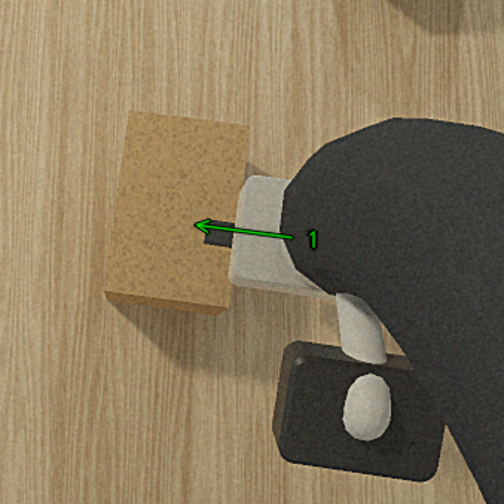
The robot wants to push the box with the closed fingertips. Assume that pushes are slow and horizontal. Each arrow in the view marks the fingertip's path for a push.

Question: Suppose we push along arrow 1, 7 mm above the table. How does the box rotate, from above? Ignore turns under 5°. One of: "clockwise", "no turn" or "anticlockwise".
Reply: no turn
